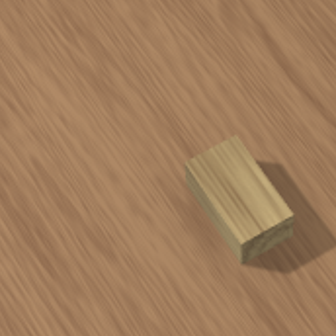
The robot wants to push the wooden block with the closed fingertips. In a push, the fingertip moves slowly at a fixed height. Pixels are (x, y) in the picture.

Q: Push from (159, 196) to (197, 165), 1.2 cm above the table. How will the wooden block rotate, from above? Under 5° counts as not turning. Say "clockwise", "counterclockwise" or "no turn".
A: clockwise
